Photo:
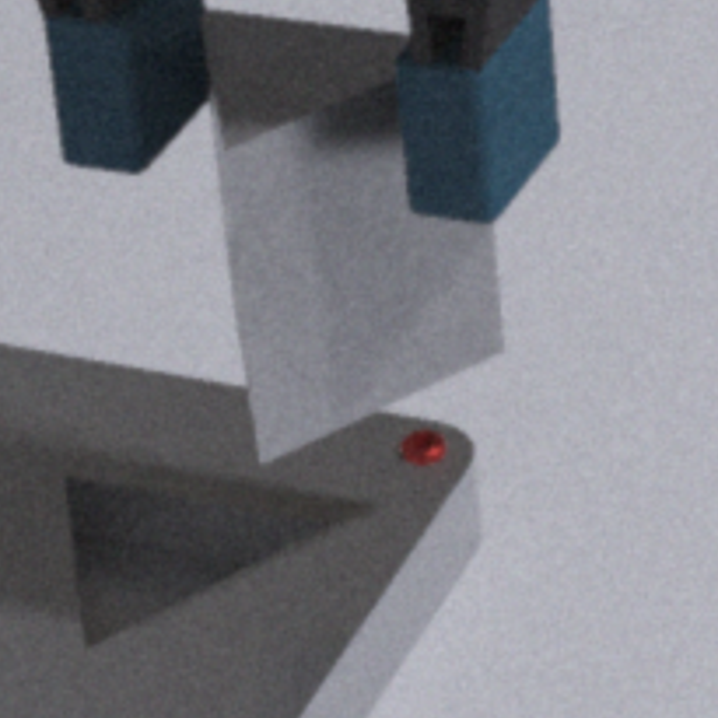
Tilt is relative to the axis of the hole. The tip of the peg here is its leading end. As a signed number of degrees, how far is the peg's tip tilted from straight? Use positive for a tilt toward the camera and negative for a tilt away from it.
+3°
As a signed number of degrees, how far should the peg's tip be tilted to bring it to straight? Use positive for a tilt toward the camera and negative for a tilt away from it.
-3°
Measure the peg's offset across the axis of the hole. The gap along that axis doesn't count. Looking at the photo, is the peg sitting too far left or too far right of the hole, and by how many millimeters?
Too far right, 19.4 mm
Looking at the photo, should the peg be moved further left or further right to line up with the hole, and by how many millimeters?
Further left, 19.4 mm
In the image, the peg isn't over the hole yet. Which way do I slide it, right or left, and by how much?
Left, 19.4 mm
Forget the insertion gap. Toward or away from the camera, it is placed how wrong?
Too much toward the camera
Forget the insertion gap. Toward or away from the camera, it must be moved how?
Away from the camera
